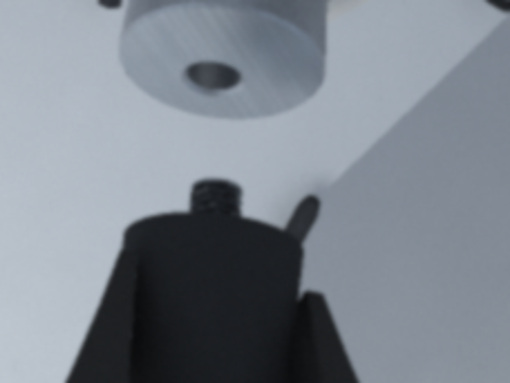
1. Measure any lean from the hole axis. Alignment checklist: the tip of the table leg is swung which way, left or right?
left
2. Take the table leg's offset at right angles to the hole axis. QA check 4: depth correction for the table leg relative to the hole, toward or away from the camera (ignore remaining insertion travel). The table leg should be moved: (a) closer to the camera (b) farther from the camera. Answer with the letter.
b
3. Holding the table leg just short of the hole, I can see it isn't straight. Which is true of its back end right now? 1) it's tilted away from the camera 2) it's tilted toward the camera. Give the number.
1
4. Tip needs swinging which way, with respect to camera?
Away from the camera.
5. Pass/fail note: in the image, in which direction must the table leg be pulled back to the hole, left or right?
Left
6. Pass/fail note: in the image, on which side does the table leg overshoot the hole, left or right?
Right
